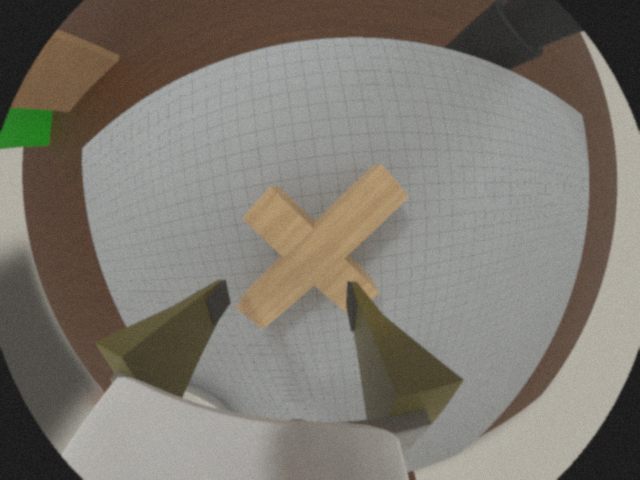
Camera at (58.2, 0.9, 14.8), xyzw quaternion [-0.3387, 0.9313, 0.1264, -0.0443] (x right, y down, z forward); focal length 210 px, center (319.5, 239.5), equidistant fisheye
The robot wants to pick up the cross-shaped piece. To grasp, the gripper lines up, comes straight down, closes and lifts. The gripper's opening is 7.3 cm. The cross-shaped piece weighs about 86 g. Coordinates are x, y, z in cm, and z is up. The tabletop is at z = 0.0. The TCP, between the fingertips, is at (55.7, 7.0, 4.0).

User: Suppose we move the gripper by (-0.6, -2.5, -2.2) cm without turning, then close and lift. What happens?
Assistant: It's held firmly, and lifts cleanly.

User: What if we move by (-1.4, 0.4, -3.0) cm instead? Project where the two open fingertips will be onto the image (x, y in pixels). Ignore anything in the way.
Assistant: (255, 286) and (351, 286)

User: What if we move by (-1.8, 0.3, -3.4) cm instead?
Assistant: (262, 286) and (356, 286)

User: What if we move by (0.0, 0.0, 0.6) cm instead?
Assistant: (224, 296) and (347, 299)

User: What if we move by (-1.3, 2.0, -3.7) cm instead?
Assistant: (247, 294) and (336, 295)
